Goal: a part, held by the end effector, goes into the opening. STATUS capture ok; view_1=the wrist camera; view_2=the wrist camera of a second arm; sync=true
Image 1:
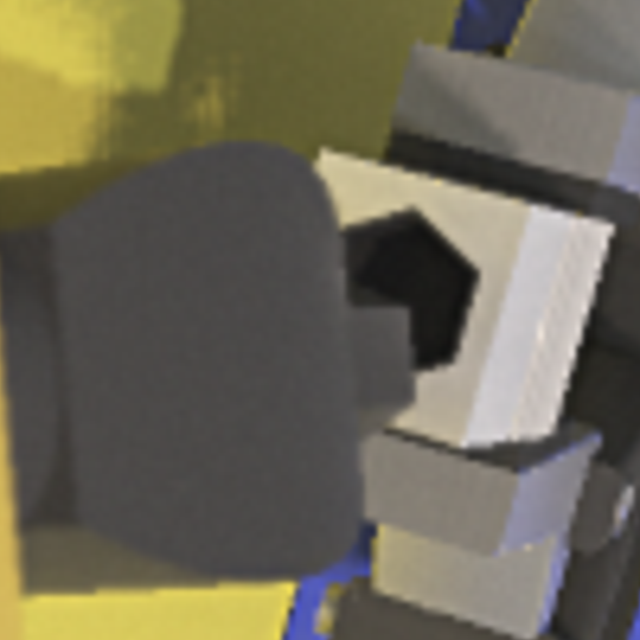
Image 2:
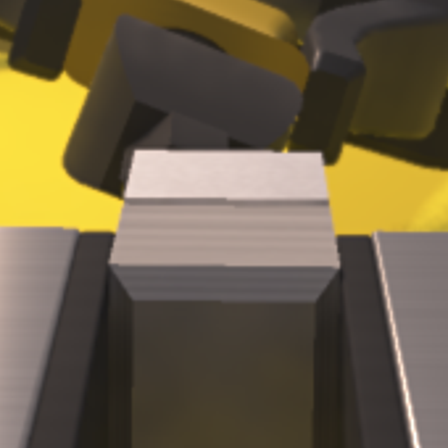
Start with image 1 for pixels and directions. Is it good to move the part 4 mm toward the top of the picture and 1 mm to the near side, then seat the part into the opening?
Not yet. Tilt the part's rear end 2.4° to the near side, pivoting on its tip. Turn it 21.5° clockwise, as seen from its rear end. Then make that move, and guide it straight in.

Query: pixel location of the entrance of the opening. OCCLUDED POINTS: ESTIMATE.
x=390, y=296

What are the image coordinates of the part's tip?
x=336, y=363

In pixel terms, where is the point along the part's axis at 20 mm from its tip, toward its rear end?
x=191, y=371

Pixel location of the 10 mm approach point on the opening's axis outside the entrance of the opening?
x=337, y=292

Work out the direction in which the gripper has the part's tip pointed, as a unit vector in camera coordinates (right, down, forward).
[0.47, -0.03, 0.88]

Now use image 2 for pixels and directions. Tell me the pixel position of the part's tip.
x=179, y=203

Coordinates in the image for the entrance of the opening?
x=227, y=232

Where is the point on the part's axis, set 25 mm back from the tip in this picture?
x=182, y=124

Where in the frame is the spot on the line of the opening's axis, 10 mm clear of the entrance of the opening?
x=228, y=188

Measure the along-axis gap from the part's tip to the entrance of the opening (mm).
6

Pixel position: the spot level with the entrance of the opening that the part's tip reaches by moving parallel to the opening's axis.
x=175, y=232

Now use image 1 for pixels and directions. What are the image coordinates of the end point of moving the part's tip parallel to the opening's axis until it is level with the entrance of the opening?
x=370, y=362
